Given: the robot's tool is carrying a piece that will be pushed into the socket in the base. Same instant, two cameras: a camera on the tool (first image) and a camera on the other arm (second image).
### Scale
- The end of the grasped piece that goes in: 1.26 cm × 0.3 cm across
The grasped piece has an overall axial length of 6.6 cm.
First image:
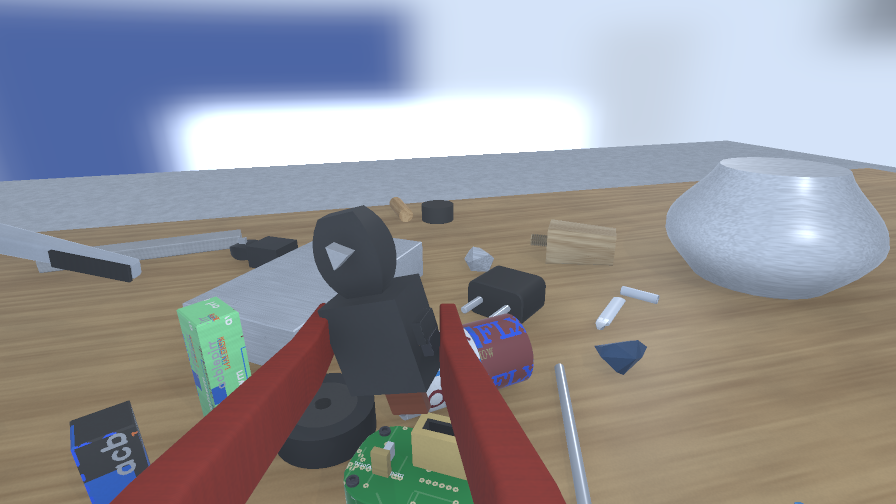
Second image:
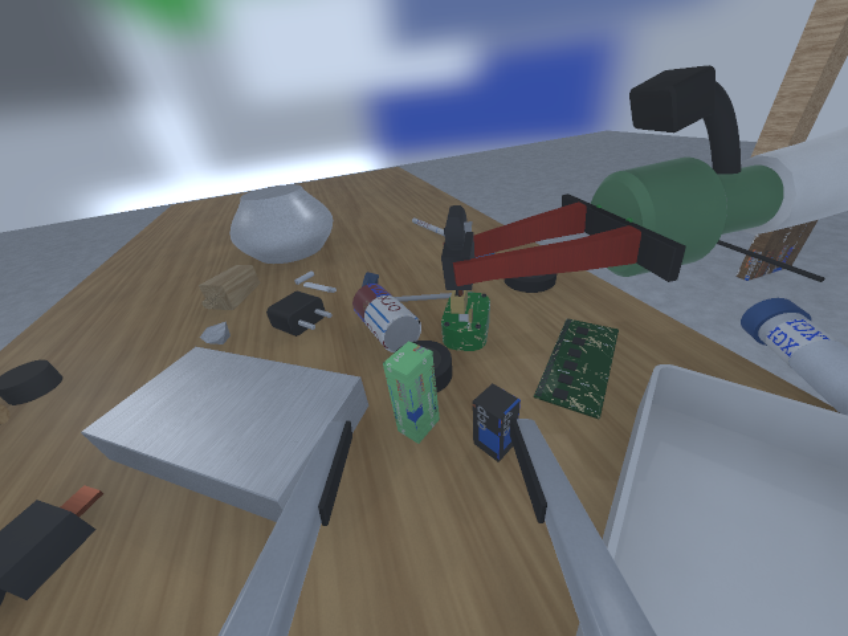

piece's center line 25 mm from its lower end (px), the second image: (459, 264)
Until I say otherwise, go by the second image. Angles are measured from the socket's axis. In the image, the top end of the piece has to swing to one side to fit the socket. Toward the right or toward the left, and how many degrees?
Toward the right, 2.4°
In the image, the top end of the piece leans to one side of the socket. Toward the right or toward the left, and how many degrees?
Toward the left, 2.4°
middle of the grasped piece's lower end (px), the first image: (412, 411)
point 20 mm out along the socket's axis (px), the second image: (458, 268)
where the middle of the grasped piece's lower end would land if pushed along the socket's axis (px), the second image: (462, 298)
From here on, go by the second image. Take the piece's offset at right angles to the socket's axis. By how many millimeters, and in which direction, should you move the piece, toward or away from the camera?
10.5 mm away from the camera
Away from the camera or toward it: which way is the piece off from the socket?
toward
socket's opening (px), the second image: (459, 291)
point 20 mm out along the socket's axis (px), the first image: (445, 376)
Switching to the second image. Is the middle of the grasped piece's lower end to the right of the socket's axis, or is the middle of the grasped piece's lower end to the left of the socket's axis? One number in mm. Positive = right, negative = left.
2.3
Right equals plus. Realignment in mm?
-2.3 mm
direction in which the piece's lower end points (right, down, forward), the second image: [0.15, 0.63, 0.76]
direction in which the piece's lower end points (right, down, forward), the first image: [0.28, 0.92, 0.27]
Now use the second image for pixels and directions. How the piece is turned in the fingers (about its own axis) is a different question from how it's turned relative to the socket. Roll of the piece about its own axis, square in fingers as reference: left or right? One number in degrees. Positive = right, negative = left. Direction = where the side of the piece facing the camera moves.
-20.2
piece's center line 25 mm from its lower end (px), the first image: (387, 342)
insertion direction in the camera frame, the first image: [0.02, 0.93, 0.37]
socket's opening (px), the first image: (446, 428)
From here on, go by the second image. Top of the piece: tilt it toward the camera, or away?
Away
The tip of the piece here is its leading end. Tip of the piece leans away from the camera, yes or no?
Yes
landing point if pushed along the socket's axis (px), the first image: (412, 429)
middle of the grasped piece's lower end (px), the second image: (462, 289)
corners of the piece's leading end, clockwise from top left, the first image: (397, 409), (430, 407), (427, 413), (393, 415)
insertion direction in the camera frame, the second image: [0.10, 0.82, 0.56]
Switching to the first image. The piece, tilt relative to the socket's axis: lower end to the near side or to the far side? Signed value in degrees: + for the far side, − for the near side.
-6.0
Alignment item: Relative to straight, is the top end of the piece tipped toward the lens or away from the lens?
The top end is tipped 6.0° away from the lens.
